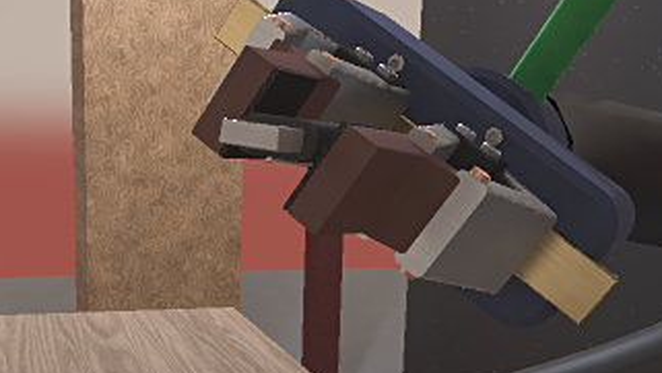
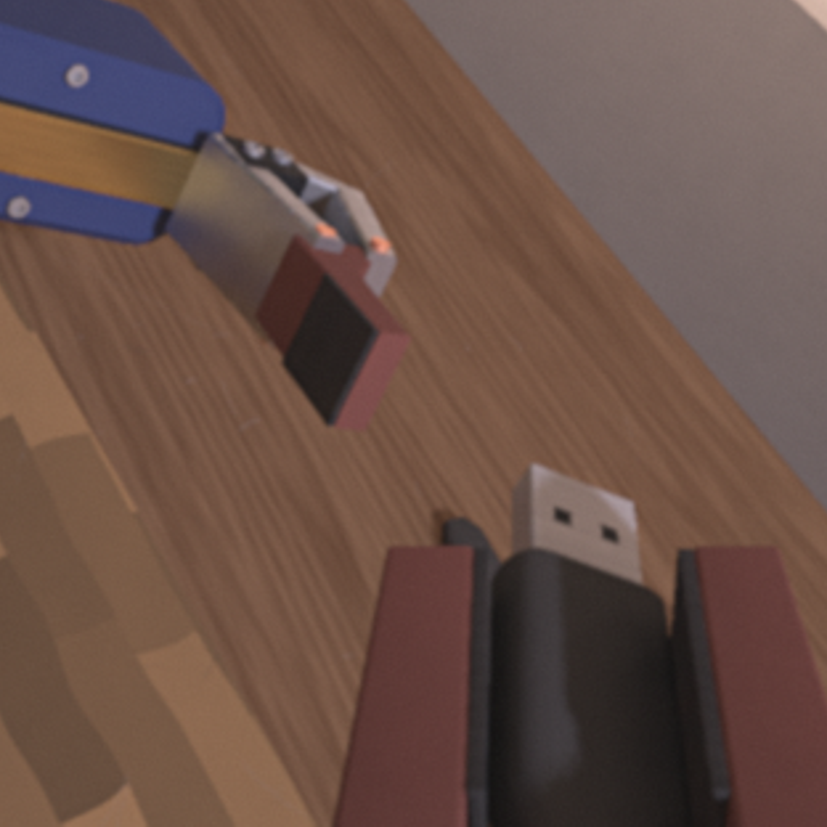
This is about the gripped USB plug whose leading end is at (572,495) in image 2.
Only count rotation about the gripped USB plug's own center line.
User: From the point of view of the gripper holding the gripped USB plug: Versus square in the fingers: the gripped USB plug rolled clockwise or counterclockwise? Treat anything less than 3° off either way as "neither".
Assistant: clockwise
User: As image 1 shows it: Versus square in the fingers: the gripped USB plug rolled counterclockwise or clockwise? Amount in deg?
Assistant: 28° counterclockwise
